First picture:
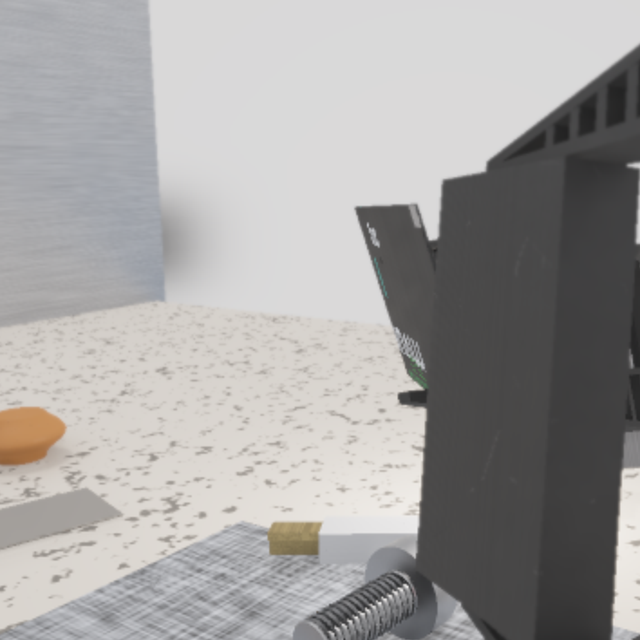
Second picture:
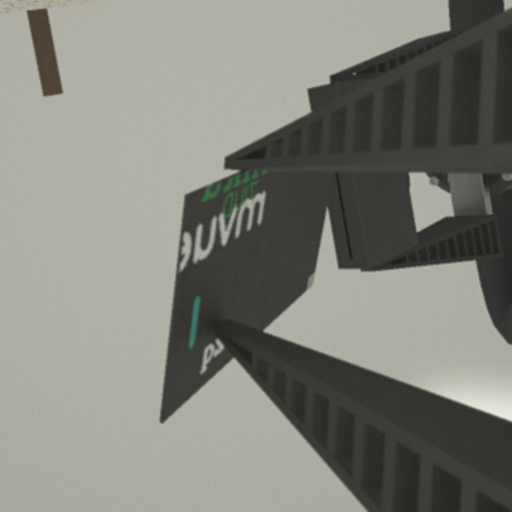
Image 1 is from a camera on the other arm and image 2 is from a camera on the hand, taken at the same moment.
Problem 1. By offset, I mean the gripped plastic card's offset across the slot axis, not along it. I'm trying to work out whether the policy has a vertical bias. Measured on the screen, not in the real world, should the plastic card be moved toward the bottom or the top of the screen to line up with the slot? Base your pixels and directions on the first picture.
Bottom
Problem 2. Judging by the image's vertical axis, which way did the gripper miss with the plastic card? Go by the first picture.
Up
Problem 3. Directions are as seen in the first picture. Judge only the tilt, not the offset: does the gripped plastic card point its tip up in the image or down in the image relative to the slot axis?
Down
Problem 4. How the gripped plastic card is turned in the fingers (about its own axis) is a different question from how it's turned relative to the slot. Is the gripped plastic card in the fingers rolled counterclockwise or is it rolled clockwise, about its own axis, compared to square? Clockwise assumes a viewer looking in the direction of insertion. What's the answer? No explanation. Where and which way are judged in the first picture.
Clockwise
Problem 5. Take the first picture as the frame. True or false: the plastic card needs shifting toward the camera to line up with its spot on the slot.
True
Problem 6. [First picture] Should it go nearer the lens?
Yes
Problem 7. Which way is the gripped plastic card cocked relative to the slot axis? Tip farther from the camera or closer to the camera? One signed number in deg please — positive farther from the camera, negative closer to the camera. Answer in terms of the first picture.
-12
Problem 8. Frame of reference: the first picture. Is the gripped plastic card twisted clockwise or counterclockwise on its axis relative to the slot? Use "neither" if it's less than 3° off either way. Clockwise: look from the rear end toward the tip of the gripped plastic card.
Clockwise
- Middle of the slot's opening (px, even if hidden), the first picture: [461, 356]
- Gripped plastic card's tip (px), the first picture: [453, 326]
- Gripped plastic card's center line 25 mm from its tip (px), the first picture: [427, 313]
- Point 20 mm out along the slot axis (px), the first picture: [415, 346]
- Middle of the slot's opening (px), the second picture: [338, 186]
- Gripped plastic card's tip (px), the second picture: [325, 210]
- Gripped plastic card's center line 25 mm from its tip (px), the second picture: [293, 232]
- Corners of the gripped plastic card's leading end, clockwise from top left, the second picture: [338, 133], [341, 134], [313, 281], [311, 280]
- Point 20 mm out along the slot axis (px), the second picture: [305, 196]
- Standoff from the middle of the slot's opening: 2.54 cm
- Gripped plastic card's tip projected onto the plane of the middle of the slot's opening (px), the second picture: [366, 195]
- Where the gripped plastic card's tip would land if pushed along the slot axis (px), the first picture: [516, 335]
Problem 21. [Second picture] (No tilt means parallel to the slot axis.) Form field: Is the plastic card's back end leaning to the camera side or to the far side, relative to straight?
The back end leans 11° to the camera side.
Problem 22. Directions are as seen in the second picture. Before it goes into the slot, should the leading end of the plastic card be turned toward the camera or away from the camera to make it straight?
toward
